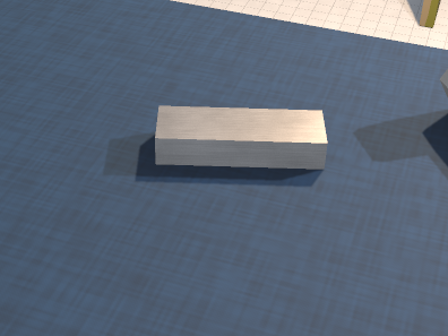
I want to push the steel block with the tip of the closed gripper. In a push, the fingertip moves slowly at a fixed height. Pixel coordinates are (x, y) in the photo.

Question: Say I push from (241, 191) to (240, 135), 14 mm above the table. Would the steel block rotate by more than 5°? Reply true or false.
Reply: false

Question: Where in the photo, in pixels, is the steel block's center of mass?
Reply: (240, 136)
